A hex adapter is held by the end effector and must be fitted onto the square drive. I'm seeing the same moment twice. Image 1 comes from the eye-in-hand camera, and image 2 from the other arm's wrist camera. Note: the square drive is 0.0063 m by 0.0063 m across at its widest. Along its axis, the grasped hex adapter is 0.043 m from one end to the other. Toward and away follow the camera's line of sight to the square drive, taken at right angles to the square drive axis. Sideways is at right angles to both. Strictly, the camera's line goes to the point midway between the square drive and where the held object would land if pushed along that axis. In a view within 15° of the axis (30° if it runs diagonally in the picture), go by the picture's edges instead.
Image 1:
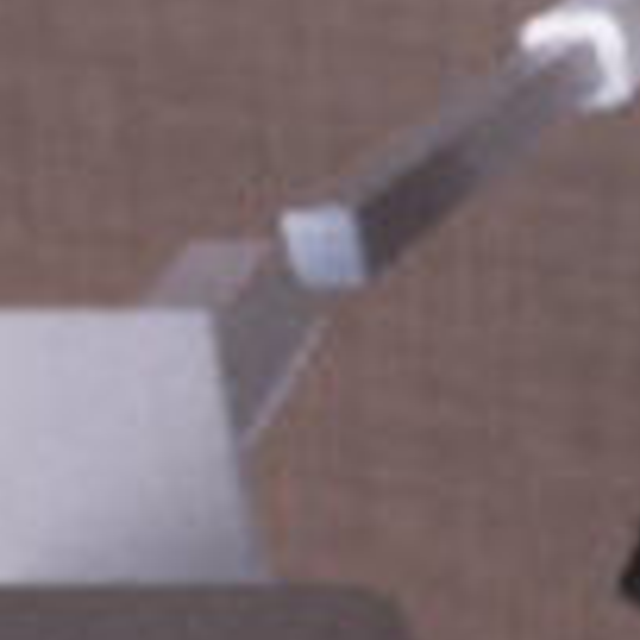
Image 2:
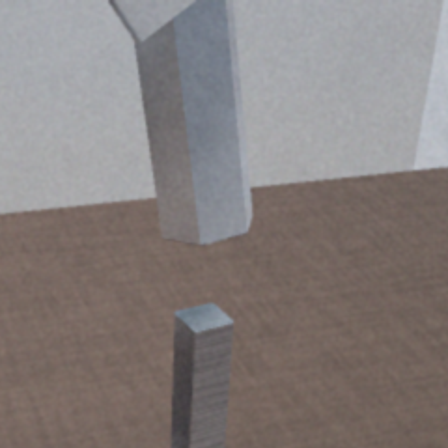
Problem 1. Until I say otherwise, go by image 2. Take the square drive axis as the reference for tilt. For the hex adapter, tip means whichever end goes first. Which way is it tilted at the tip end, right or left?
right
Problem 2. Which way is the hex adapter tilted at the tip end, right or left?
Right
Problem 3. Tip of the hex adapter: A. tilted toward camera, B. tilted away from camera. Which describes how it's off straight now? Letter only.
A
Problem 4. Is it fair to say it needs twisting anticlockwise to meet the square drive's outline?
Yes
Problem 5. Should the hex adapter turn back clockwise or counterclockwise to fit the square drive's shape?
counterclockwise
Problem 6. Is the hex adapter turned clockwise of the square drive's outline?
Yes.
